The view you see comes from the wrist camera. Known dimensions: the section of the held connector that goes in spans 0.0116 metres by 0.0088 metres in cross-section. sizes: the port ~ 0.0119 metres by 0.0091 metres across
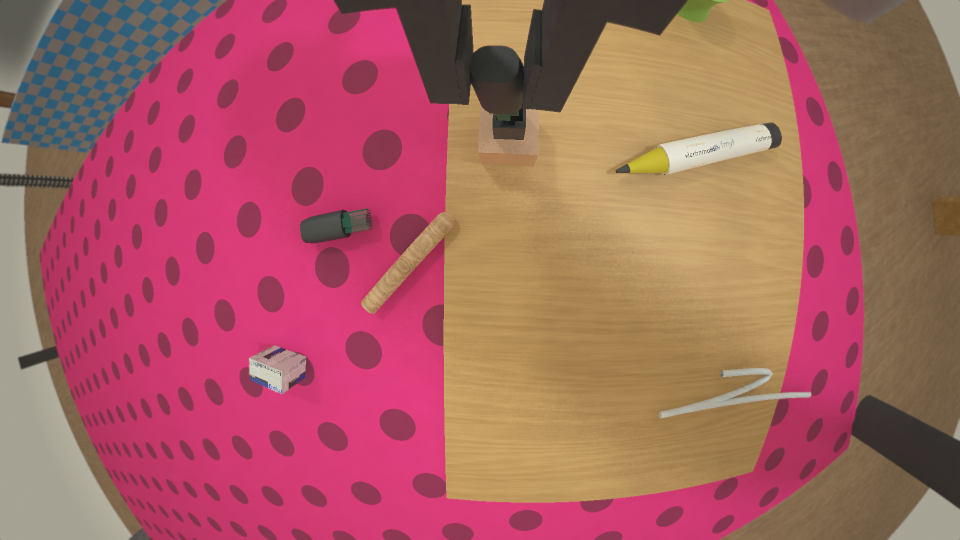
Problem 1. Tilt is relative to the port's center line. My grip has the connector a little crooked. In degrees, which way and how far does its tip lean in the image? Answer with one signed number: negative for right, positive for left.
-3.5°
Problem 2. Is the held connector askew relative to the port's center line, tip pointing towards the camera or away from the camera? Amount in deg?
away, 3.8°
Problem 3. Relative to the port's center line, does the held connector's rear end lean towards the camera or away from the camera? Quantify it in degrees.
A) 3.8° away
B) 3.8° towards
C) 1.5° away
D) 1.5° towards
B
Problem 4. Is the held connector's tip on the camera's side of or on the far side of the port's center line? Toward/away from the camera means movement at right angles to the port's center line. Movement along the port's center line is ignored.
camera's side
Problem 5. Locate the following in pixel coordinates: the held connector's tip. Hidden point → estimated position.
(504, 108)
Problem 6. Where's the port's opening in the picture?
(509, 113)
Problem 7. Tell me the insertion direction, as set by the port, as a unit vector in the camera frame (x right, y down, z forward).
[0.07, -0.10, 0.99]
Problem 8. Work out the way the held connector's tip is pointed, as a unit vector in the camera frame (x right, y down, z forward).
[0.13, -0.16, 0.98]
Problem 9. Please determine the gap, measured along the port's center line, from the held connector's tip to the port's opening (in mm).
9.5 mm
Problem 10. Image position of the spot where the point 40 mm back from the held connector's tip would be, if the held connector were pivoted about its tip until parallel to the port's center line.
(503, 61)
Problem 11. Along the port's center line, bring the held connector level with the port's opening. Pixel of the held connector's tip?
(504, 116)
